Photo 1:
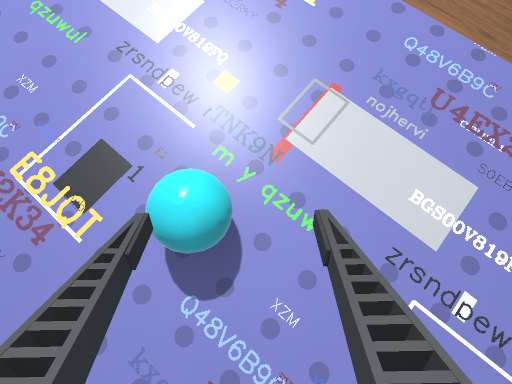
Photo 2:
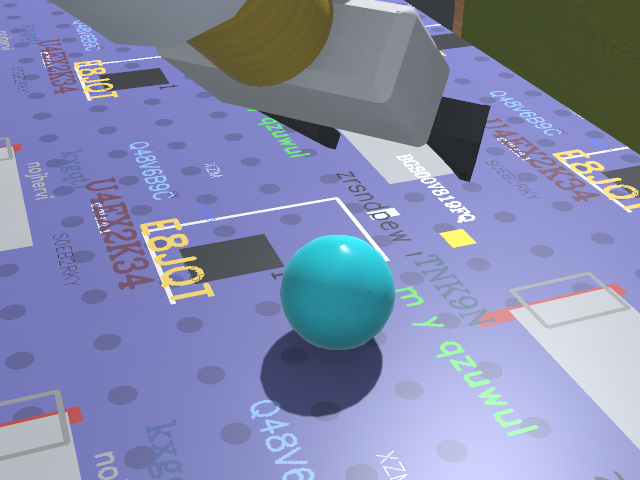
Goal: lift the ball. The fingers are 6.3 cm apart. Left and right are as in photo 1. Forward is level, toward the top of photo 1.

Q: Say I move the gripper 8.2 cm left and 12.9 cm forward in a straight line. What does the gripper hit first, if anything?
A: Nothing
